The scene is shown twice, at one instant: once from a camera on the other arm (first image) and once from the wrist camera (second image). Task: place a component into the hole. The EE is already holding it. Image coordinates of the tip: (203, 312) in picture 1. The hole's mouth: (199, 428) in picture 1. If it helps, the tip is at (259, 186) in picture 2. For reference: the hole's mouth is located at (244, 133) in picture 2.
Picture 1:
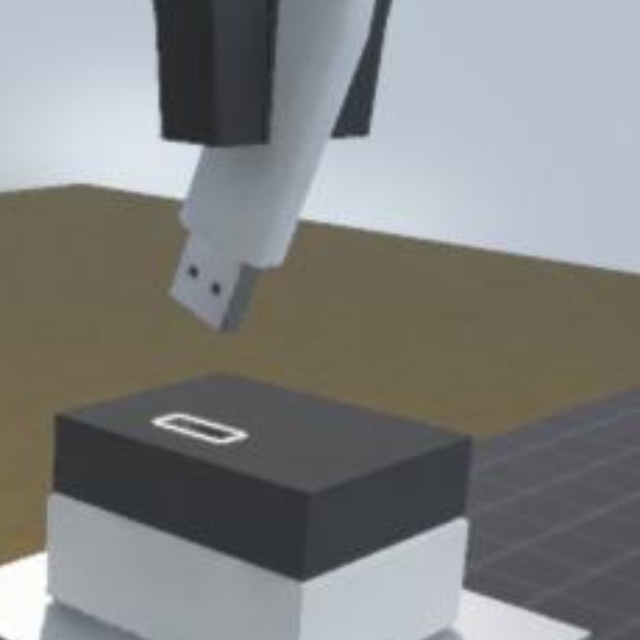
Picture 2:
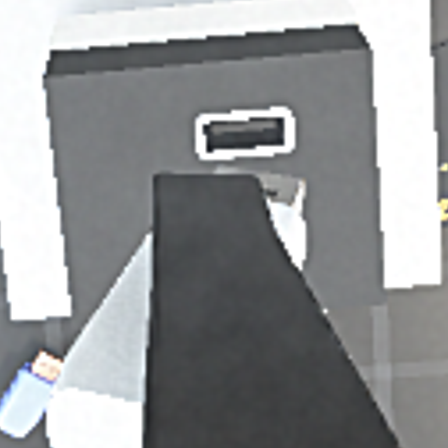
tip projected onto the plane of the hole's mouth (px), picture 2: (249, 135)
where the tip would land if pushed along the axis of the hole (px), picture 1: (197, 427)
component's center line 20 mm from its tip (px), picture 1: (246, 193)
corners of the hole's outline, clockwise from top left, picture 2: (202, 122), (284, 114), (287, 145), (205, 152)
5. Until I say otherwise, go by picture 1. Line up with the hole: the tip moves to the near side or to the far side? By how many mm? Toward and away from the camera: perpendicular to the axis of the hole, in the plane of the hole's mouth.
near side, 1 mm
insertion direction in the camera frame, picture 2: [0.00, -0.21, 0.98]
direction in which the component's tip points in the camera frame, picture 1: [-0.24, 0.85, 0.47]
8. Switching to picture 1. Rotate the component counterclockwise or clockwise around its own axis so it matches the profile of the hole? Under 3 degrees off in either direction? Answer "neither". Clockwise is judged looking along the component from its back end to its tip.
counterclockwise
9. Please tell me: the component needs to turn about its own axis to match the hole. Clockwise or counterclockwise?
counterclockwise
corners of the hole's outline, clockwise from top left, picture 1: (158, 422), (179, 416), (240, 434), (220, 440)
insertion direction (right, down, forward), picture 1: [-0.02, 0.96, 0.27]
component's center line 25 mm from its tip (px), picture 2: (208, 281)
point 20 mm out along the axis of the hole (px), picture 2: (255, 190)
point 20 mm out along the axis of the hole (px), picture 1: (206, 302)
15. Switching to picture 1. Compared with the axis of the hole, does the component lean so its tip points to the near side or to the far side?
far side
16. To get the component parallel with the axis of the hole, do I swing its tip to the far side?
no
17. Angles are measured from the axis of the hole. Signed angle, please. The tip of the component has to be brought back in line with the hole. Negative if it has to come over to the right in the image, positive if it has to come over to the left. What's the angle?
-15°
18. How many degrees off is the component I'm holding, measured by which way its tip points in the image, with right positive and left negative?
-15°
